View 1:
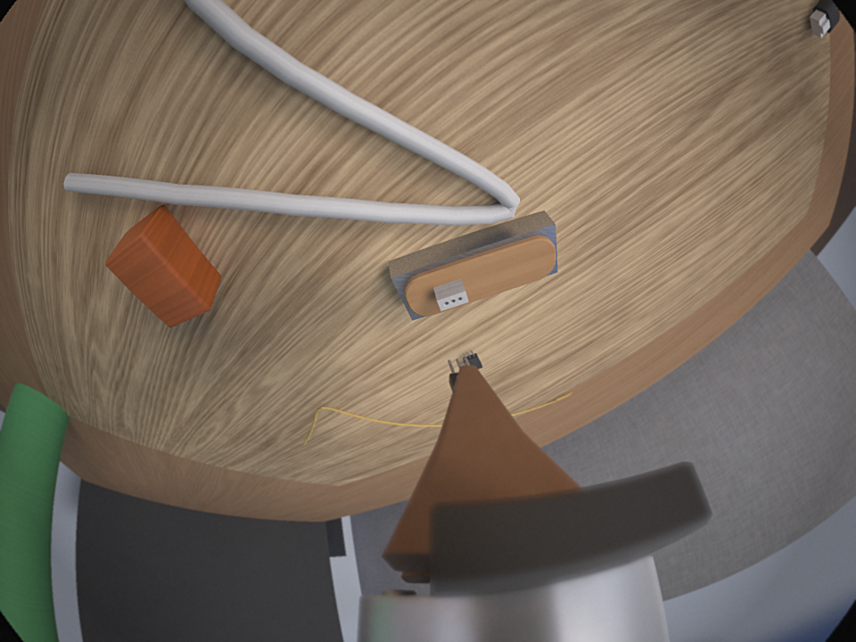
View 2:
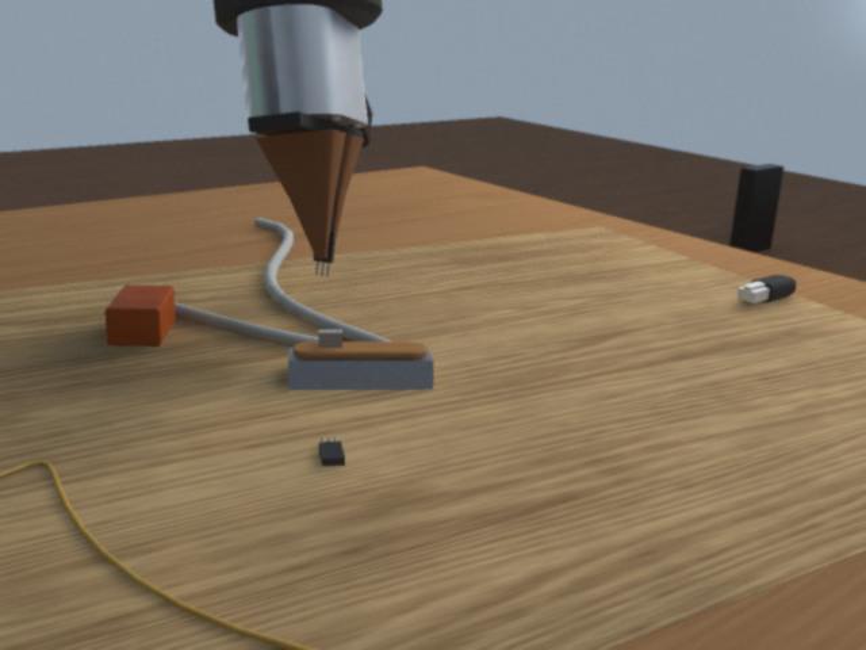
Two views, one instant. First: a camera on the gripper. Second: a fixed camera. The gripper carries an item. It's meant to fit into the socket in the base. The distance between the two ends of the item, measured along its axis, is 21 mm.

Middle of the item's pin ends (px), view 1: [457, 359]
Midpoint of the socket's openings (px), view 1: [453, 301]
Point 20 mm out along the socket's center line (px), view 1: [466, 343]
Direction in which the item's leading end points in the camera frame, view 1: [-0.20, -0.60, 0.77]
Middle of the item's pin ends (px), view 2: [321, 275]
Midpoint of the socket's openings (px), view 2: [330, 330]
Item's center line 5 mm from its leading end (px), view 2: [322, 264]
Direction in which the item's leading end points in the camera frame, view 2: [-0.11, 0.99, 0.13]
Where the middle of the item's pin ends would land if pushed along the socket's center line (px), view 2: [321, 330]
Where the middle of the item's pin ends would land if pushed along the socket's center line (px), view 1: [442, 304]
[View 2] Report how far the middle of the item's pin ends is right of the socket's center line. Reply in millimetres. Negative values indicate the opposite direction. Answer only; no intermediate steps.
-4.1
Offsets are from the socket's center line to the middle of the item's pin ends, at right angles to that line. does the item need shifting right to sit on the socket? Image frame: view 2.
yes
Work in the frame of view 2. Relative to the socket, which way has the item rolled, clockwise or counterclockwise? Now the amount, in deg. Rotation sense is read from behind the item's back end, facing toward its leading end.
Clockwise, 18°
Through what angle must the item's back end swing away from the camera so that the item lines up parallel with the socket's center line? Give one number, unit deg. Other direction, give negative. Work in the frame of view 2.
-5
